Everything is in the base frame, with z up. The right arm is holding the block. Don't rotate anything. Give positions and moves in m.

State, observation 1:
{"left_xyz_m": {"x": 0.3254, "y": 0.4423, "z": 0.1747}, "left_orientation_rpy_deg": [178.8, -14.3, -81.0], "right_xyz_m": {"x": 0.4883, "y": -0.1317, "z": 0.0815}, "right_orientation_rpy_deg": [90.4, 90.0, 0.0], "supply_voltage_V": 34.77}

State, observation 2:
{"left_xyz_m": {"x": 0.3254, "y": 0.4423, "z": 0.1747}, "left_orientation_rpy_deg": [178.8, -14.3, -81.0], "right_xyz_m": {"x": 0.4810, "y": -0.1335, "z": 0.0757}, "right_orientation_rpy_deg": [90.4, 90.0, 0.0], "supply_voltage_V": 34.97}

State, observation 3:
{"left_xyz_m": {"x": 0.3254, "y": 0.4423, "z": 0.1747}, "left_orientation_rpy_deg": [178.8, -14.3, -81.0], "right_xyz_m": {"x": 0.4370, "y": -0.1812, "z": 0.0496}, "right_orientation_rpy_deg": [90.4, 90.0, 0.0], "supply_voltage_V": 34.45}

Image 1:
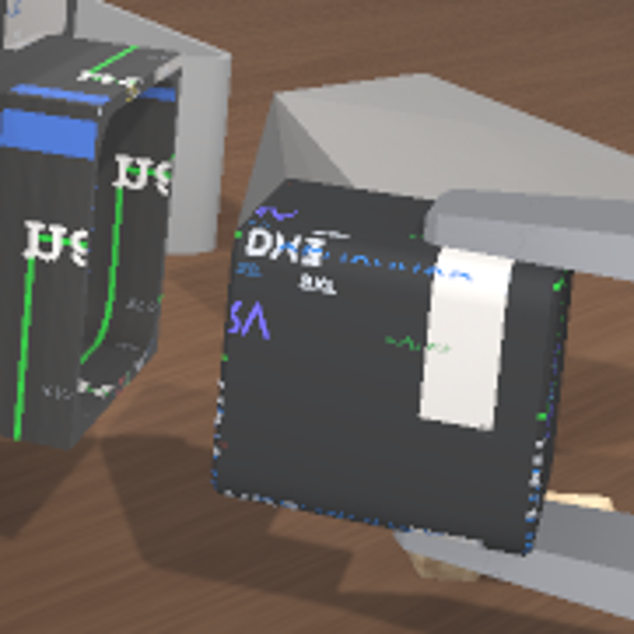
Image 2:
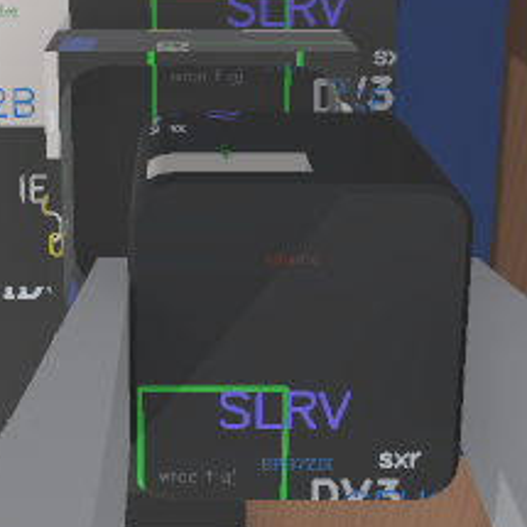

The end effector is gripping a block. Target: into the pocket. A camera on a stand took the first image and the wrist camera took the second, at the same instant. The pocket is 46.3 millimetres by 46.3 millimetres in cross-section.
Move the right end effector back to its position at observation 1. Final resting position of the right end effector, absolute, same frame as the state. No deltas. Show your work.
Now at {"x": 0.4370, "y": -0.1812, "z": 0.0496}
Move by {"x": 0.0513, "y": 0.0495, "z": 0.0319}
x: 0.4370 + 0.0513 = 0.4883
y: -0.1812 + 0.0495 = -0.1317
z: 0.0496 + 0.0319 = 0.0815
Answer: {"x": 0.4883, "y": -0.1317, "z": 0.0815}
